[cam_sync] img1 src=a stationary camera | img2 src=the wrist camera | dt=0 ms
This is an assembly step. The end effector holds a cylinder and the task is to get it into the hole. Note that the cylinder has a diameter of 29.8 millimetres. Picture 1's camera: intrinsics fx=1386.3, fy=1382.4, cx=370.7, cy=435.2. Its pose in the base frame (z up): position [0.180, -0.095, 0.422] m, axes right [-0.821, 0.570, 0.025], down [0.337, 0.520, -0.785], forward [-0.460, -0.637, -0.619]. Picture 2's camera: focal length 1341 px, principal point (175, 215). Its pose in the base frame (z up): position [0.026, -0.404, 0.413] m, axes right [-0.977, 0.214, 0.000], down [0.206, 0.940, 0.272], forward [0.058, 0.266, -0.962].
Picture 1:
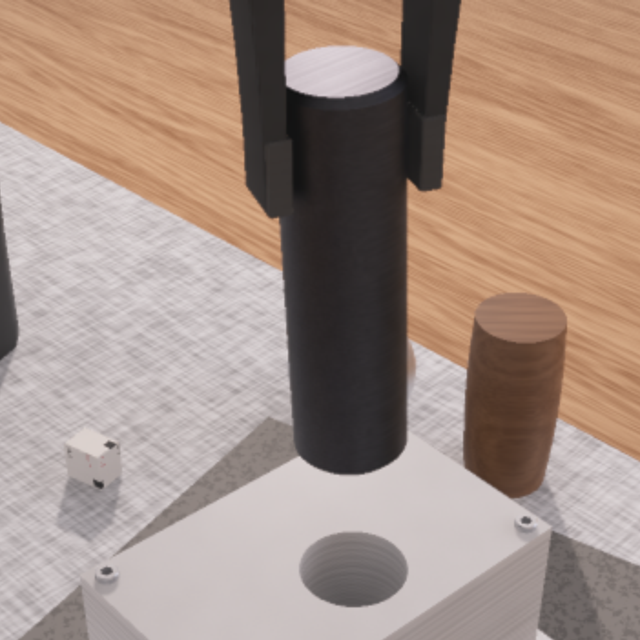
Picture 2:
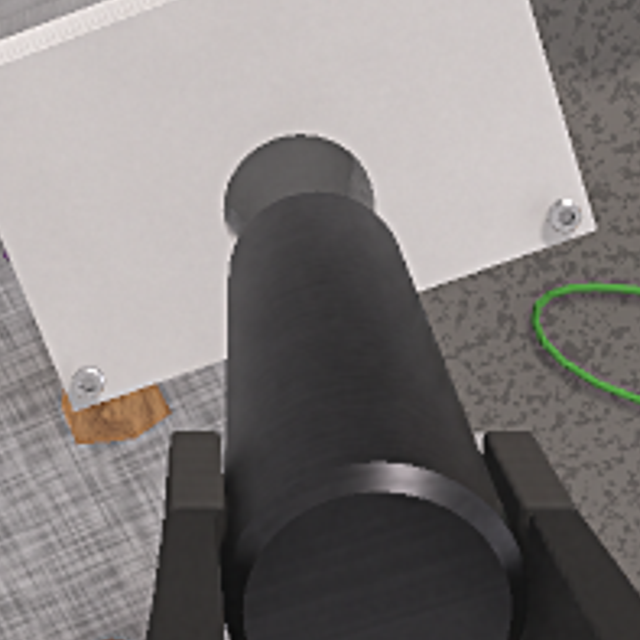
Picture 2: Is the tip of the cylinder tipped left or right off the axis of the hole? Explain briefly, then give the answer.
Tip at (315, 273)
50 mm back along its center line: (336, 389)
If it were straight, that would be at (352, 389)
The difference has a component of 15.2 px left
At about 7.41 px/mm, that's 15.2 / 7.41 = 2.1 mm
Its tail end leans asin(2.1 / 50) = 2° that way, so its tip points right
So: Right
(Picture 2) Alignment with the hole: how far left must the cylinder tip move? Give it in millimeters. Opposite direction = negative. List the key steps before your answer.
Tip at (315, 273), hole at (299, 208)
Gap along the axis ≈ 44.7 mm
Pushed straight in, it lands at (293, 204)
Its miss has a component of 4.1 px left
Scale that way ≈ 4.93 px/mm
Offset = 4.1 / 4.93 = 0.8 mm
So: -0.8
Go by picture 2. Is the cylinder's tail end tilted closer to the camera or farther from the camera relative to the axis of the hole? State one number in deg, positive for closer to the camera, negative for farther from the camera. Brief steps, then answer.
Tip at (315, 273)
50 mm back along its center line: (336, 389)
If it were straight, that would be at (352, 389)
The difference has a component of 4.9 px closer to the camera
At about 6.85 px/mm, that's 4.9 / 6.85 = 0.7 mm
Its tail end leans asin(0.7 / 50) = 1° that way, so its tip points farther from the camera
So: +1
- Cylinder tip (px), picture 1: (350, 443)
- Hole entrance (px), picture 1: (353, 568)
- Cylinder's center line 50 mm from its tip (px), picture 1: (345, 283)
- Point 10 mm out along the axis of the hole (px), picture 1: (354, 542)
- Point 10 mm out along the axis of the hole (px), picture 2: (303, 222)
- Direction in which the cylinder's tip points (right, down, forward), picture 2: [0.04, -0.27, 0.96]
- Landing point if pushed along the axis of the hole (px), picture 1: (348, 566)
